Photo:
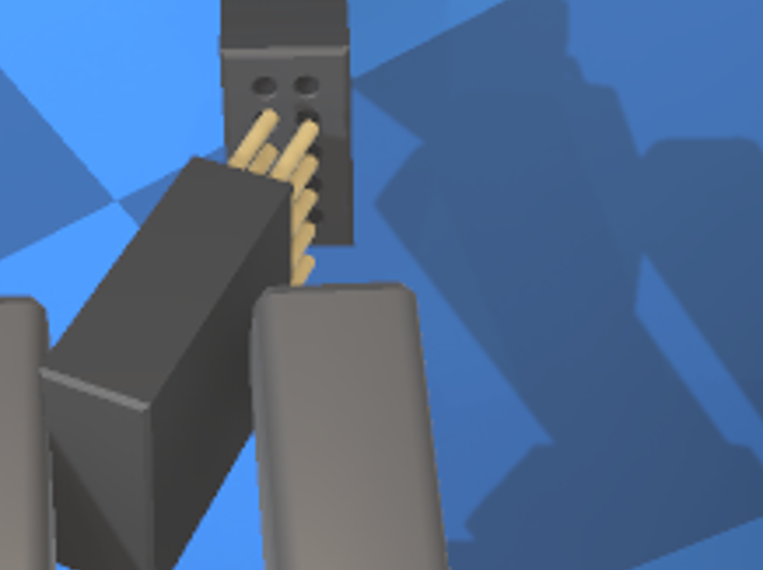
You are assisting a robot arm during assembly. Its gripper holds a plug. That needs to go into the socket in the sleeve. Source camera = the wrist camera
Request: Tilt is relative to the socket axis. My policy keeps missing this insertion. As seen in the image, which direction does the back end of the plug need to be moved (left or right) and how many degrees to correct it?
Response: Right, 23 degrees
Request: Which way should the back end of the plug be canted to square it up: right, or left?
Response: It should be canted right.
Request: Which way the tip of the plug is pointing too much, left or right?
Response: It points too much to the right.
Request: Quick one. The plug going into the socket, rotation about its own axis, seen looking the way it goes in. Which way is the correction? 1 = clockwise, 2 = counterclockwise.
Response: 2
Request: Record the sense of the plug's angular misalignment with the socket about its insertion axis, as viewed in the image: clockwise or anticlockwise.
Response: clockwise
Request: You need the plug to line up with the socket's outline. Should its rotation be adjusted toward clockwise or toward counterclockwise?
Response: It should be adjusted toward counterclockwise.
